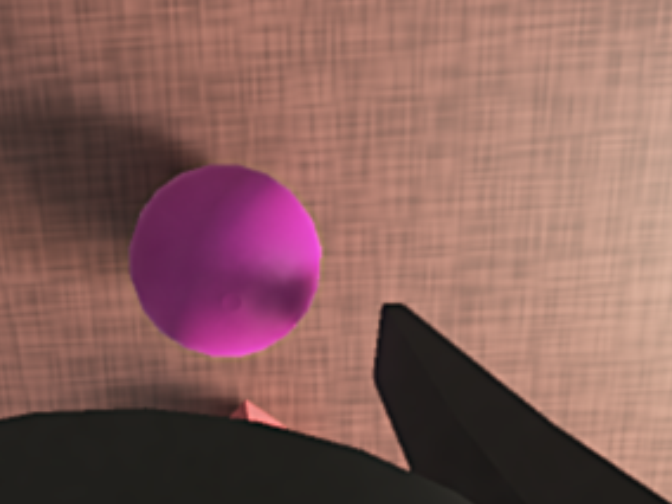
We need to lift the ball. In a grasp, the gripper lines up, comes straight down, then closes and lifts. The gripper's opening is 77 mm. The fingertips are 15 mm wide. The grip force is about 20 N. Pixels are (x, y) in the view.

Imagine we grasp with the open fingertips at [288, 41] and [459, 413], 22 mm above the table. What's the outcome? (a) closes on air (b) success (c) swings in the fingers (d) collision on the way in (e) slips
a
